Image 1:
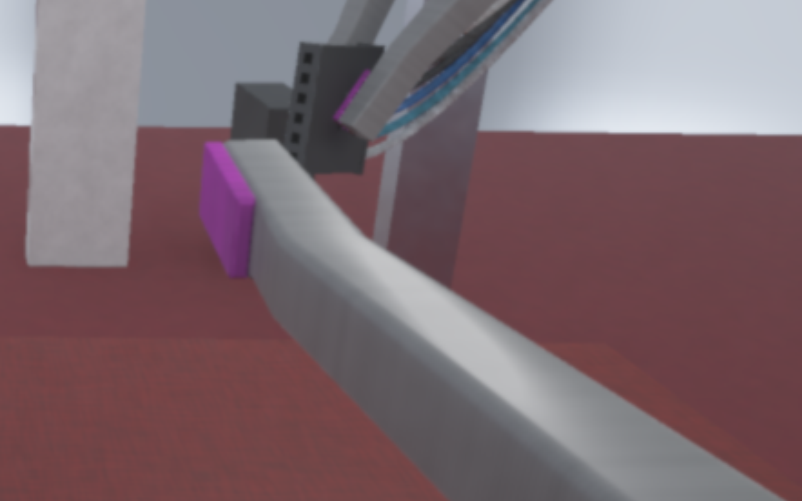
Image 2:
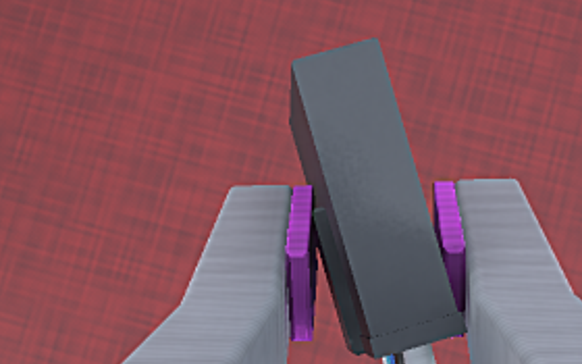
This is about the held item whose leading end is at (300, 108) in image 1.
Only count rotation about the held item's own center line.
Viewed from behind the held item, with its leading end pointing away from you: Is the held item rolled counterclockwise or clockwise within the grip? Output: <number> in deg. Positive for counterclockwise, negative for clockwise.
-4
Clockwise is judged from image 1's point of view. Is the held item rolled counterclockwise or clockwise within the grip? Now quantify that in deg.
4° counterclockwise
